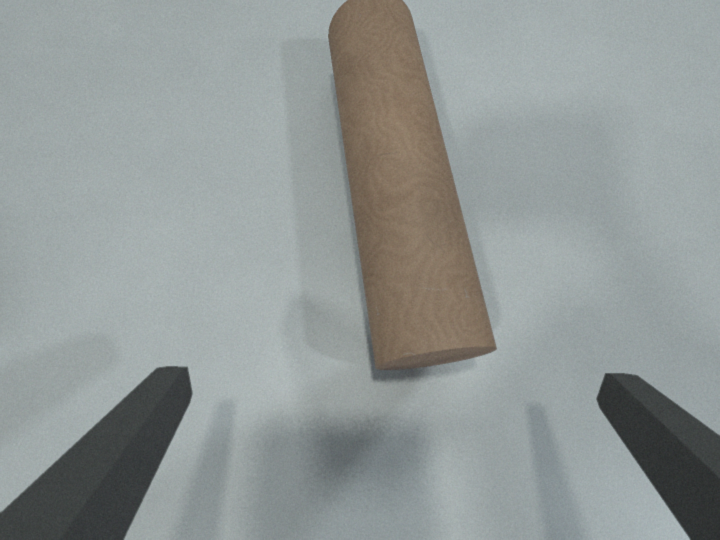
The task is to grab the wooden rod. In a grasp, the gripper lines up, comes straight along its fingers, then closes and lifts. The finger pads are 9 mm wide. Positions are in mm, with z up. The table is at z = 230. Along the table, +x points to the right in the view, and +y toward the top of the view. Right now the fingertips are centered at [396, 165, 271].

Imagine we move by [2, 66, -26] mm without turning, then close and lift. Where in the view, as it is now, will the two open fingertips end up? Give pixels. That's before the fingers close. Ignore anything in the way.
[256, 185] and [518, 191]

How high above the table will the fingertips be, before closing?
15 mm

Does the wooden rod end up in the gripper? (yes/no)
yes

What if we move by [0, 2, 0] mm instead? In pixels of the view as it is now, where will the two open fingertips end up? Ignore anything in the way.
[191, 372] and [599, 378]
